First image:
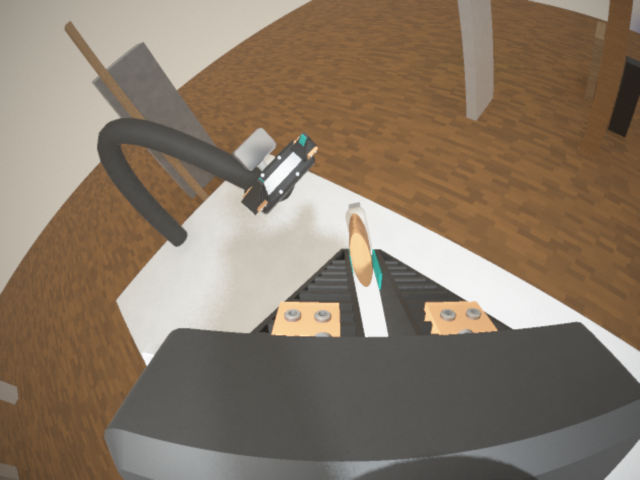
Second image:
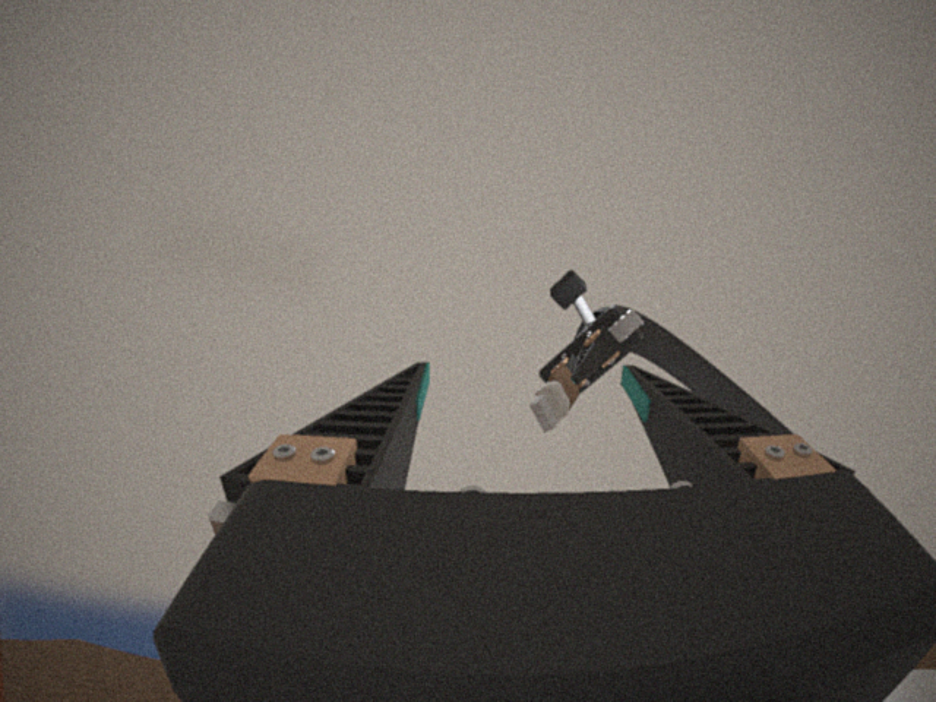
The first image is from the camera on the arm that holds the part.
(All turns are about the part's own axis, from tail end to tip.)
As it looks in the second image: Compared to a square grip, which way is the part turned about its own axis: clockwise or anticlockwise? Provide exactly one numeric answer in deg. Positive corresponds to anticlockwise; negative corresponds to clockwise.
-14.2
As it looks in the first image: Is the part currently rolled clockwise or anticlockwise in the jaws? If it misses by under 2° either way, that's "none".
anticlockwise
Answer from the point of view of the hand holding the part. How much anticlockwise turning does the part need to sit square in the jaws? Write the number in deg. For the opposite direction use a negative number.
-14.2
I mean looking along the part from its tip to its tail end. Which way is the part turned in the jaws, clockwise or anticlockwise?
clockwise
